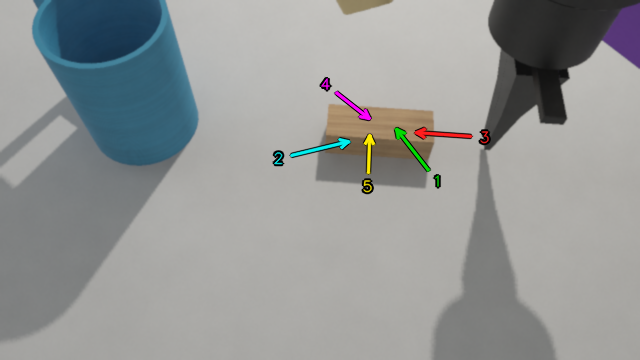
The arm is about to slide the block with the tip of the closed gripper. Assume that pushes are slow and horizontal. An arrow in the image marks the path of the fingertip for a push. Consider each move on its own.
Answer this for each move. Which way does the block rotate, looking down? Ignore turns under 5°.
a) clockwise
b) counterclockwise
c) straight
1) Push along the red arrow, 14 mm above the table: c
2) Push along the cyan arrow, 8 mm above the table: c
